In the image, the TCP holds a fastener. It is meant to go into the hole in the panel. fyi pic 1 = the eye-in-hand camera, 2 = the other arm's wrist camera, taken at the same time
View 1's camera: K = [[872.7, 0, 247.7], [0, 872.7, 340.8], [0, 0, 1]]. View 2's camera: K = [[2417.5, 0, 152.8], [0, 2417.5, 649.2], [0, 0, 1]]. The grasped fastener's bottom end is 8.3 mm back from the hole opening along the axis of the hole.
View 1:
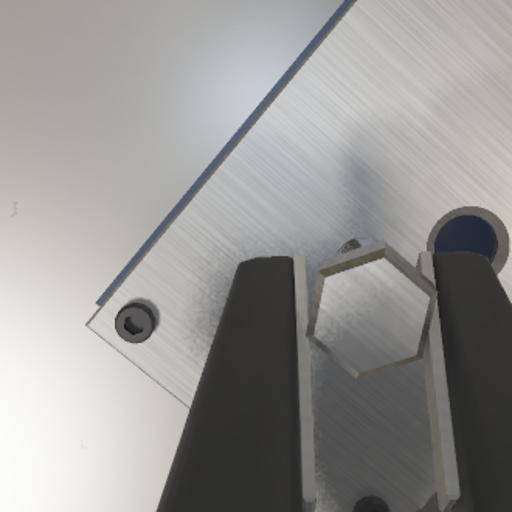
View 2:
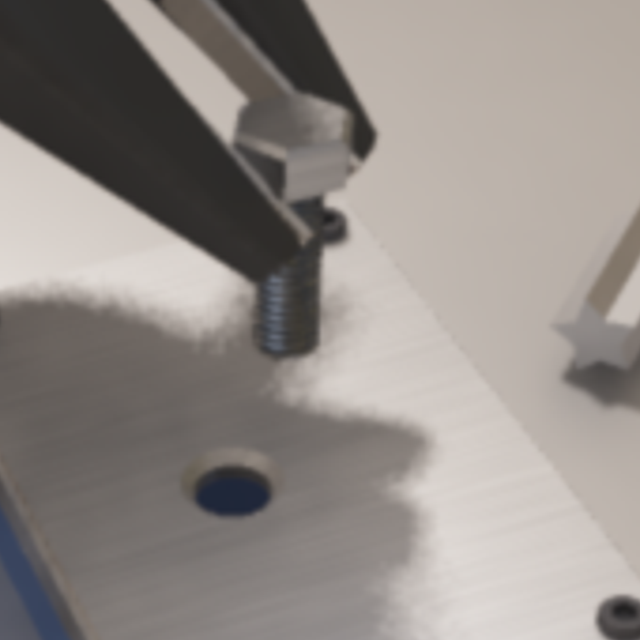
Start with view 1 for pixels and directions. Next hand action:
Tilt the fastener's rear end 4.1° right, pivoting on its tip. Shift the fastener 15.9 mm right and 1.1 mm toward the top of the picture. Then guide it straight in.
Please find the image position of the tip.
(362, 264)
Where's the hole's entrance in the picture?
(468, 247)
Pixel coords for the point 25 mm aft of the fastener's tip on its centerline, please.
(369, 307)
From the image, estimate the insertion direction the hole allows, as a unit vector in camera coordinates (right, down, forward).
[0.02, -0.26, 0.97]
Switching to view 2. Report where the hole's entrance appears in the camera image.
(232, 482)
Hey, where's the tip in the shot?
(285, 343)
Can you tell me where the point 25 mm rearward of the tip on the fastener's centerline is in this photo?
(291, 153)
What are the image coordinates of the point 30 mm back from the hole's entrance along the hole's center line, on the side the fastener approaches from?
(229, 269)
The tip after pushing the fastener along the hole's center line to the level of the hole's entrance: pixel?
(285, 398)
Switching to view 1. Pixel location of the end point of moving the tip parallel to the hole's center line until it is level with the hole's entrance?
(356, 254)
